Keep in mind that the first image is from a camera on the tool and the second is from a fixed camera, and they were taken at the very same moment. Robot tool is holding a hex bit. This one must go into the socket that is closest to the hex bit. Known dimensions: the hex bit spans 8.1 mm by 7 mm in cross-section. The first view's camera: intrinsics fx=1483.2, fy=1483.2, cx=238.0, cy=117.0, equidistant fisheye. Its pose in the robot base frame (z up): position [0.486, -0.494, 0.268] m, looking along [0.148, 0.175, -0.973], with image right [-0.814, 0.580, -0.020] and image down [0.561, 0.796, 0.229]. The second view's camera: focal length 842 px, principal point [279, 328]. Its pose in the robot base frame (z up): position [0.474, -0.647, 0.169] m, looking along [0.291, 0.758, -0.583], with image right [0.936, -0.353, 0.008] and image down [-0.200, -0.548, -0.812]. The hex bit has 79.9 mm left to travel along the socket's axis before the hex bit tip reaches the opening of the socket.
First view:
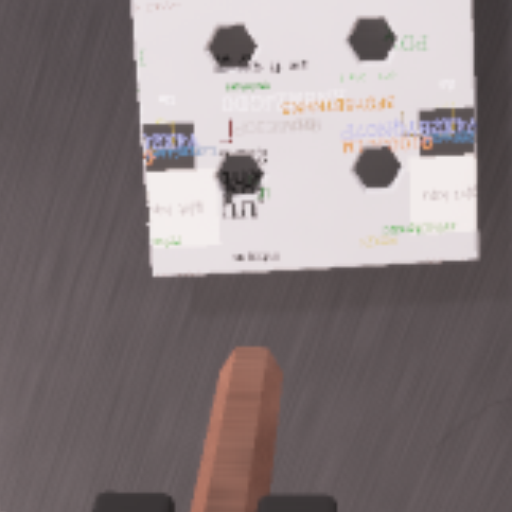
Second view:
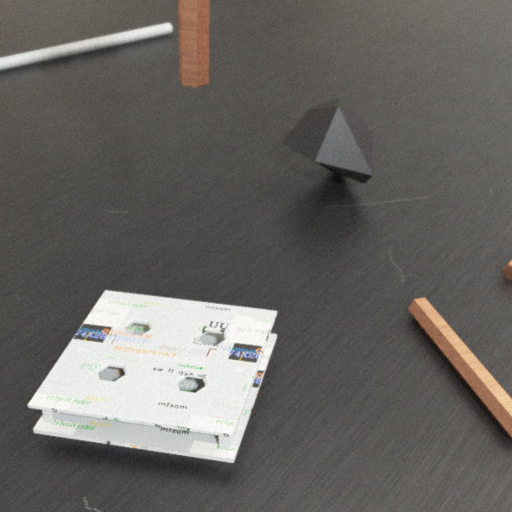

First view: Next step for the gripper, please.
Tilt the hex bit's back end 2.9° right, pivoting on its tip. Turn it 3.6° counterclockwise, as seen from its back end. Move the hex bit 3.2 mm left and 3.8 mm towards the camera. Then slide it straight in.
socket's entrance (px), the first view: [240, 176]
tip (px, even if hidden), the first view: [251, 370]
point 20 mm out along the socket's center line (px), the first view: [238, 208]
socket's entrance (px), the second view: [211, 336]
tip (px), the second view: [194, 82]
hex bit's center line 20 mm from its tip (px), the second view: [193, 5]
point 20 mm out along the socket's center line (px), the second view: [209, 282]
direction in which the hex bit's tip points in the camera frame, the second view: [-0.06, 0.80, 0.59]
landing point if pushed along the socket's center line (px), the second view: [206, 327]
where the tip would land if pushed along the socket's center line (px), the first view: [256, 197]

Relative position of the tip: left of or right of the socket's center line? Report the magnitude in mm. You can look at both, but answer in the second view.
left, 1.4 mm
